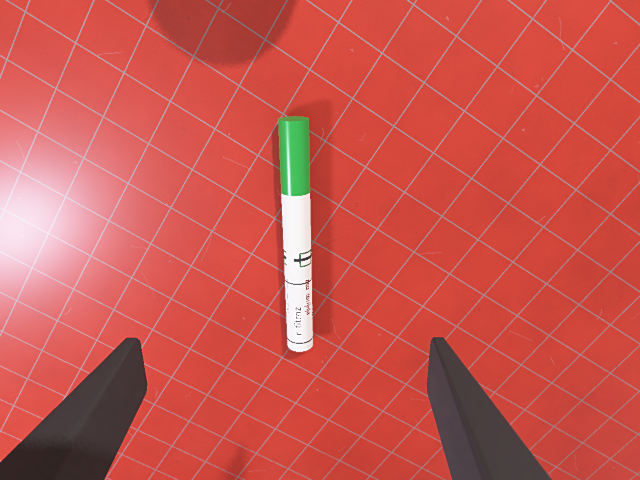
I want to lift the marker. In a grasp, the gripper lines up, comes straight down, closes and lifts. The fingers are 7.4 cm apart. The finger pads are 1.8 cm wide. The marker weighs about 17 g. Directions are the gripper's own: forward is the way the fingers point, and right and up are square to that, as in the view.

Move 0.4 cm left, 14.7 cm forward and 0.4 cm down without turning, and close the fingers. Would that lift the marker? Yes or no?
No
